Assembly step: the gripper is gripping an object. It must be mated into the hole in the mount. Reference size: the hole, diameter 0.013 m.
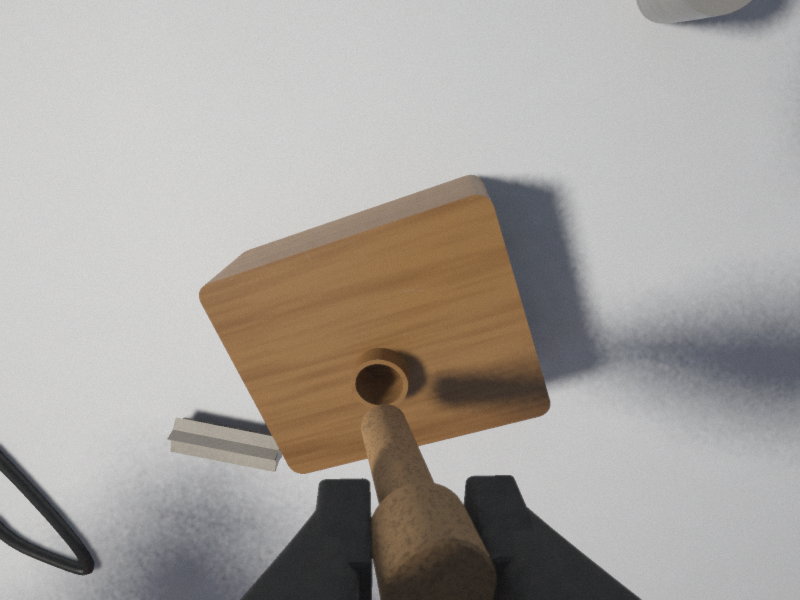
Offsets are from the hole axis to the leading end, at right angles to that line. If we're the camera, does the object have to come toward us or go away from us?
toward us
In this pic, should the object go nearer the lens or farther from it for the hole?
Nearer
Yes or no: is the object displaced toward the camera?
No
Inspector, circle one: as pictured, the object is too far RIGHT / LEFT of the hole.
Right
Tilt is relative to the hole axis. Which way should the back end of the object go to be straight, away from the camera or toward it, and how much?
Away from the camera, 13.0 degrees.
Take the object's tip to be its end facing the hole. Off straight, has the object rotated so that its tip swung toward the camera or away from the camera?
Away from the camera
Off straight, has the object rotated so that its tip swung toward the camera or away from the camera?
Away from the camera
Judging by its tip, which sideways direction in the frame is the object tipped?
Left
